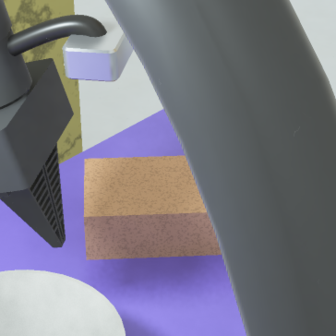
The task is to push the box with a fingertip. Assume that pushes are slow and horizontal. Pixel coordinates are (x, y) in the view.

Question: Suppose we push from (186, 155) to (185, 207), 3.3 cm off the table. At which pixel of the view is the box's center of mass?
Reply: (166, 205)

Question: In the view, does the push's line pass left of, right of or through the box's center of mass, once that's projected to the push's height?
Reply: Right of it

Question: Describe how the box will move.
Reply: It slides, and turns clockwise by about 25° (seen from above).
